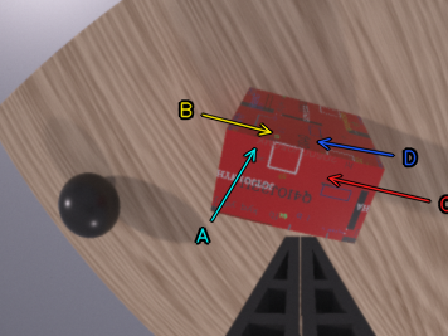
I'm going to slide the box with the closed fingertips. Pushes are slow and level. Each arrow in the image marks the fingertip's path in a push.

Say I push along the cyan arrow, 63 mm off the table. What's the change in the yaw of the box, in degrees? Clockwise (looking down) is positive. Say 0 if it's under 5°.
41
